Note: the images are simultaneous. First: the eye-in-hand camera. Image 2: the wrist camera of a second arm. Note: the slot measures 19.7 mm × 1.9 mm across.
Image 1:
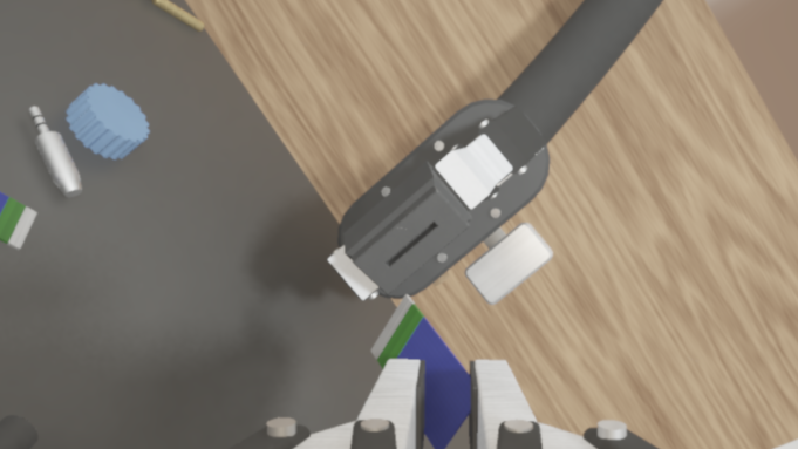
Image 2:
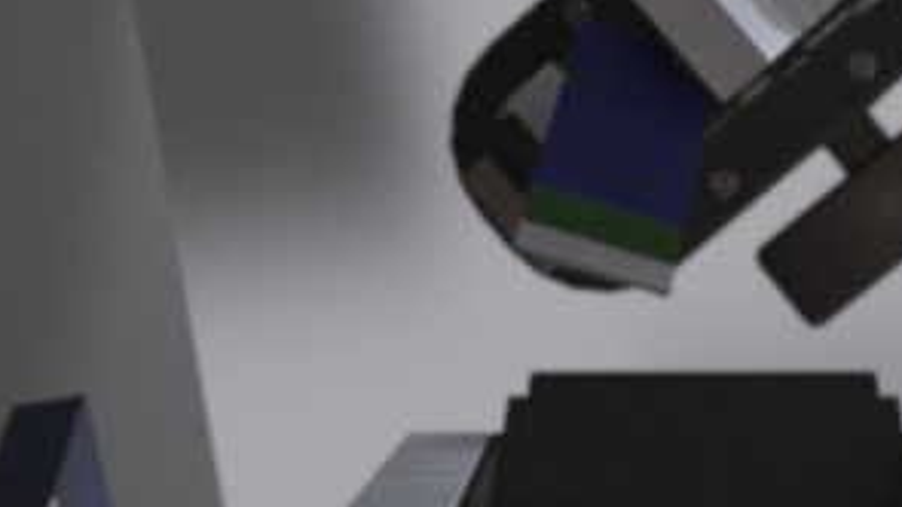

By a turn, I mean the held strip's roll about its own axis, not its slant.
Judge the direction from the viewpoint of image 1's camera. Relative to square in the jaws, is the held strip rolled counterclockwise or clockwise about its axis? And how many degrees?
36 deg clockwise
